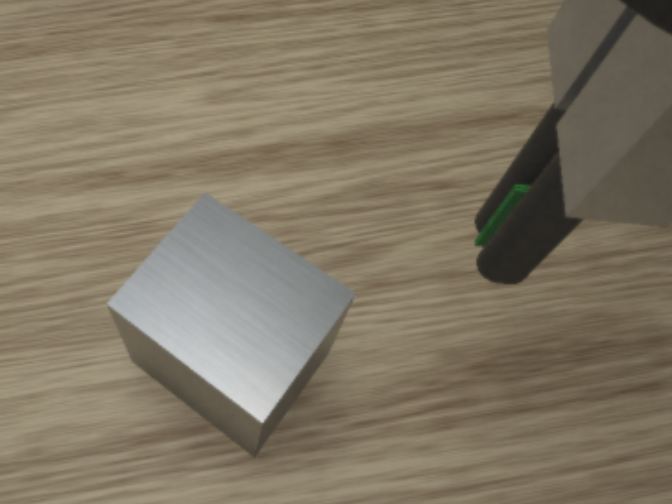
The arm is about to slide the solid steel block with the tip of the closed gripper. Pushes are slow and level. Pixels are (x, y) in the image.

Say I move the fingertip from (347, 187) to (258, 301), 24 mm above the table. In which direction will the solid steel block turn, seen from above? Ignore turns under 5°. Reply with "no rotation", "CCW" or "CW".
no rotation
